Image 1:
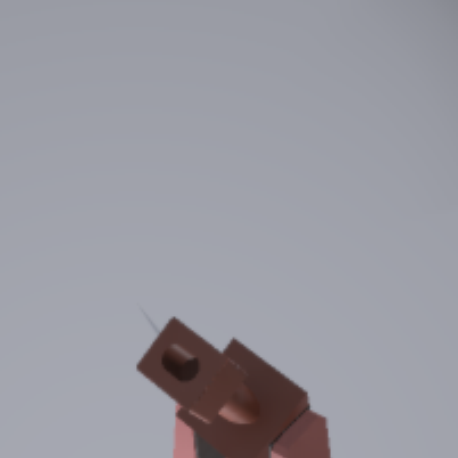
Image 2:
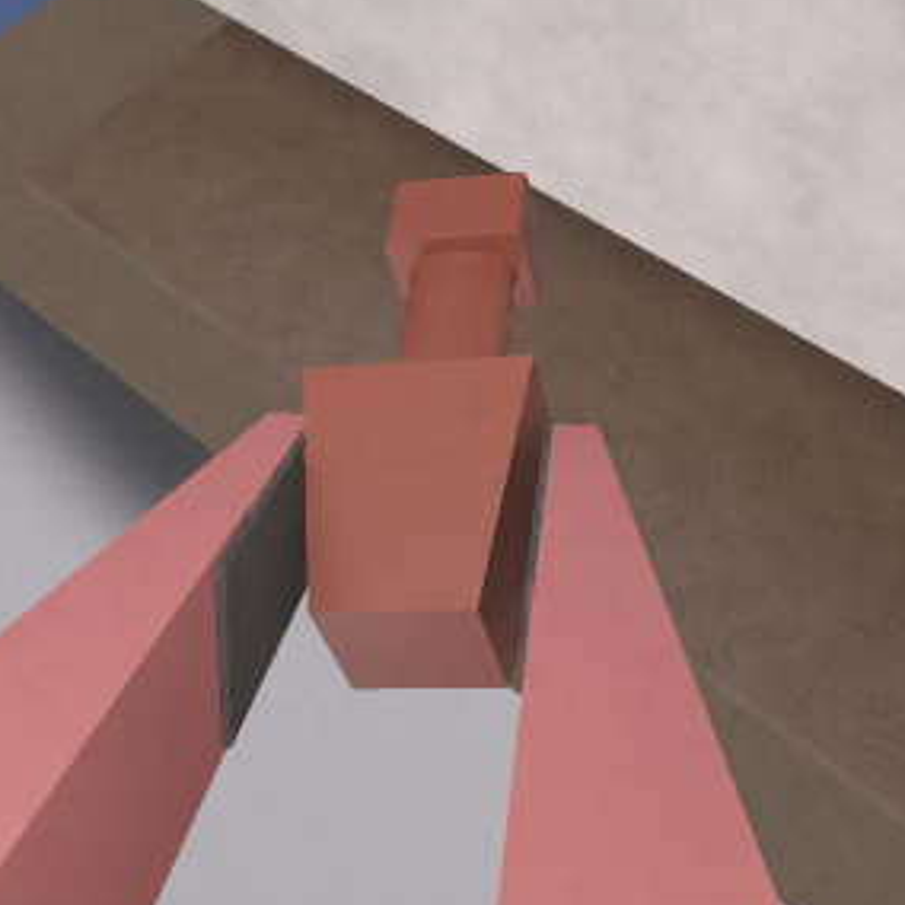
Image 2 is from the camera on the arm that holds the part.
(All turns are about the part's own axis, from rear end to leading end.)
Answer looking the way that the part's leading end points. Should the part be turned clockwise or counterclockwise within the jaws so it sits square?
Clockwise
